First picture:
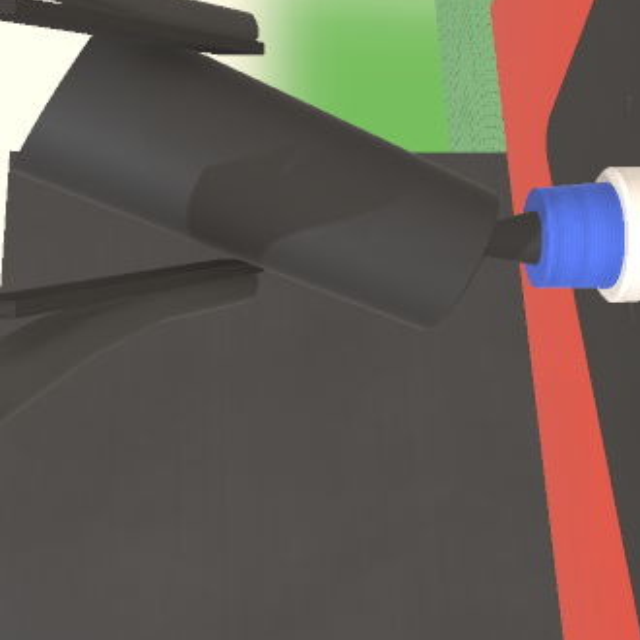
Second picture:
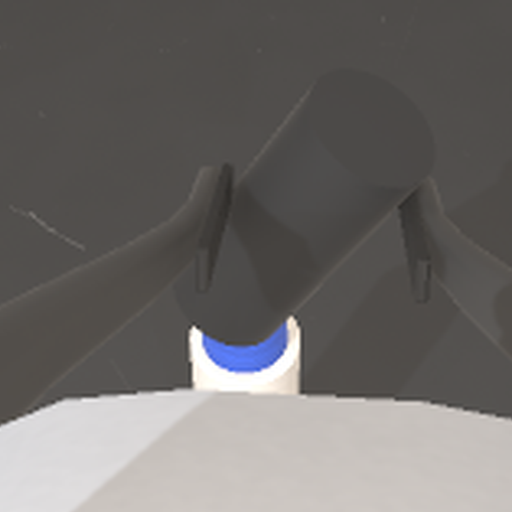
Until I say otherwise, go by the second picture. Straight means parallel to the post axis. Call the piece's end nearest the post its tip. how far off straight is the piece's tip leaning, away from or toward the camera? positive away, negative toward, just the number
+5°
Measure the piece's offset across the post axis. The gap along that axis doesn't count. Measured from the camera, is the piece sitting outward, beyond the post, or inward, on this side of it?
Inward
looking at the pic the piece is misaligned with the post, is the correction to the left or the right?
to the right
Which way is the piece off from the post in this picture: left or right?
left
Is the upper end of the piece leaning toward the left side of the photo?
No
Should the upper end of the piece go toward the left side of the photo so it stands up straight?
Yes
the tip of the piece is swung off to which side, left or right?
left
